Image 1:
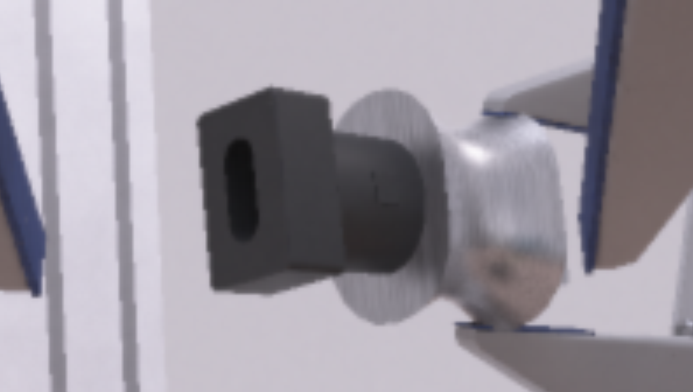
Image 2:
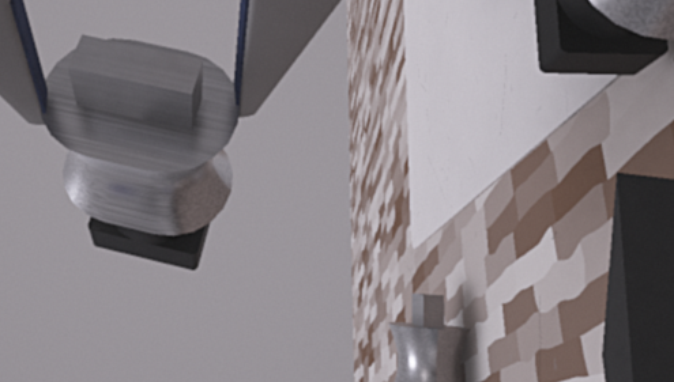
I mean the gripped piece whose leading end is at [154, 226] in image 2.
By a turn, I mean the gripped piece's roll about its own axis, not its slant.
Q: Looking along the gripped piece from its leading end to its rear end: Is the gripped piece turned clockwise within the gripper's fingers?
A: no
